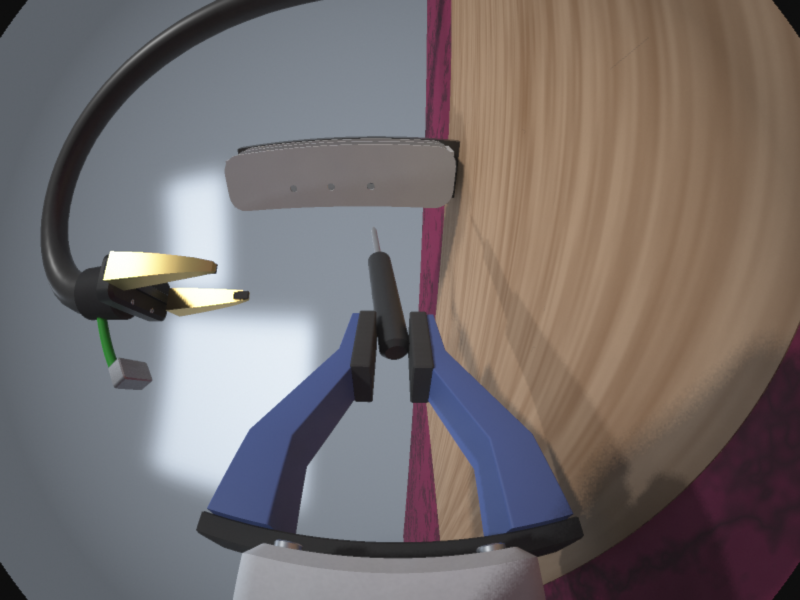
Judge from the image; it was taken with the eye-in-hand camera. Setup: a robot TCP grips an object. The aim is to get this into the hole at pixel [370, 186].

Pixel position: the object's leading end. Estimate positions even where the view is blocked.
x=373, y=226

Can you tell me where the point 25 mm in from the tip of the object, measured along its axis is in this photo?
x=376, y=246

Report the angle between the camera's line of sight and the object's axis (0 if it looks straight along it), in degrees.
27

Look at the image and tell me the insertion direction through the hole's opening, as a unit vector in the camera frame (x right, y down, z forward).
[0.00, -0.64, 0.77]

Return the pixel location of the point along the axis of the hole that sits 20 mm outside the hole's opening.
x=368, y=195

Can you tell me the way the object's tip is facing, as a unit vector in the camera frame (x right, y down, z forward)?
[-0.15, -0.65, 0.75]

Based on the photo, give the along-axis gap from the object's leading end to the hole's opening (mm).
39.8

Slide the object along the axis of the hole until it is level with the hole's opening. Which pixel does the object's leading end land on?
x=377, y=204

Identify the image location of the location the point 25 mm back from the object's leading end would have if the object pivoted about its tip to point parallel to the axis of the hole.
x=370, y=245

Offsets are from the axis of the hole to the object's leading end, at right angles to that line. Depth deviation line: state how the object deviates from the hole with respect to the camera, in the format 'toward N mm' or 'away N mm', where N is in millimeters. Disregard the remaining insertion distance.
away 13.3 mm

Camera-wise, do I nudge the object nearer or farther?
nearer

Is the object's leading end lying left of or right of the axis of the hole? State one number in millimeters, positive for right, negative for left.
7.6

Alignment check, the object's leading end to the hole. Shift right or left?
Left
